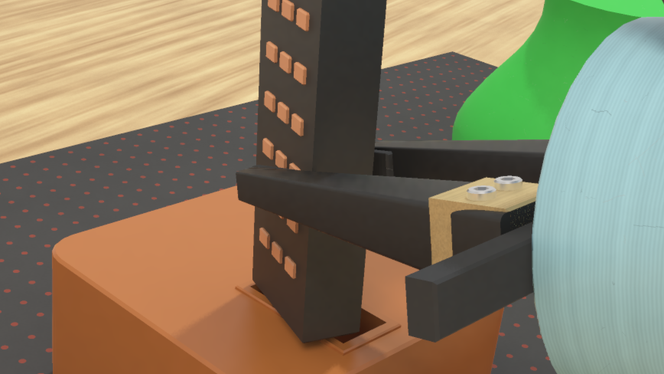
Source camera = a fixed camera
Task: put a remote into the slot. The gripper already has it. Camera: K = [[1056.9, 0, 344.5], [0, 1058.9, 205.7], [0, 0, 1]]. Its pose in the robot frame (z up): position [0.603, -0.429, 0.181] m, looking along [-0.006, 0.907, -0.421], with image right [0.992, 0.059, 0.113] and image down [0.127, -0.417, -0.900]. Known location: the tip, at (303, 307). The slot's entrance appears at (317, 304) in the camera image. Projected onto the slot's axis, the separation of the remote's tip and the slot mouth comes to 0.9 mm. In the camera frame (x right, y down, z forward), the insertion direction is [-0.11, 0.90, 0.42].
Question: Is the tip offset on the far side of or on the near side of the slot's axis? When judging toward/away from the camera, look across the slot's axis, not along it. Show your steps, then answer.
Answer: Tip at (303, 307), slot at (317, 304)
Gap along the axis ≈ 0.9 mm
Pushed straight in, it lands at (303, 310)
Its miss has a component of 8.0 px to the near side
Scale that way ≈ 2.0 px/mm
Offset = 8.0 / 2.0 = 4.0 mm
Answer: near side
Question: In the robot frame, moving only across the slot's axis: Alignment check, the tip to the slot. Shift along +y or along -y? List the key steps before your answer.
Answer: Move right ≈ 3.4 mm, along [1.00, 0.03, 0.00]
Move to the far side ≈ 4.0 mm, along [-0.03, 1.00, 0.00]
y: 3.4 × 0.03 + 4.0 × 1.0 = 4.1 mm
Answer: +y
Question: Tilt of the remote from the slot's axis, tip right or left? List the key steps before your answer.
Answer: Tip at (303, 307)
50 mm back along its center line: (314, 122)
If it were straight, that would be at (324, 123)
The difference has a component of 10.2 px left
At about 4.27 px/mm, that's 10.2 / 4.27 = 2.4 mm
Its top leans asin(2.4 / 50) = 3° that way, so its tip points right
Answer: right
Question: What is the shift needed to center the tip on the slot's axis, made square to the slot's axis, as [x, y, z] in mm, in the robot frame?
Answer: [3.2, 4.1, 0.0]
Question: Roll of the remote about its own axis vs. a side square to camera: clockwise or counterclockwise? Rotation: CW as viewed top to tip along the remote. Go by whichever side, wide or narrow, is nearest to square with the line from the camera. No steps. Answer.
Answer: counterclockwise
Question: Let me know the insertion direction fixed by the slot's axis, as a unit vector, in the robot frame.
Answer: [0.00, 0.00, -1.00]
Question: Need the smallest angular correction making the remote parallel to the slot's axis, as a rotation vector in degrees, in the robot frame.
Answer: [0, 3, 0]
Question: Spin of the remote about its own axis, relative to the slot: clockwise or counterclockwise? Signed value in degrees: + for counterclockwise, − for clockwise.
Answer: -21
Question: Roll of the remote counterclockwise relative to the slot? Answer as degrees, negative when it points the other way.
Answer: -21
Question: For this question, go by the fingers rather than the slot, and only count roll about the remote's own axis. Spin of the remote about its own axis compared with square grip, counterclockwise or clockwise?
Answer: clockwise
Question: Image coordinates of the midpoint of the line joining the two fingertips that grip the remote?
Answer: (293, 168)
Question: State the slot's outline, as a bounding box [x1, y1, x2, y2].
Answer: [249, 269, 386, 343]
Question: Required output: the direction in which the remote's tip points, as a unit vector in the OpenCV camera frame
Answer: [-0.07, 0.91, 0.41]
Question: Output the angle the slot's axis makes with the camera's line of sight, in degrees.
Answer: 60°
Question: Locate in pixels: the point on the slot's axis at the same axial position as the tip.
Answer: (317, 301)
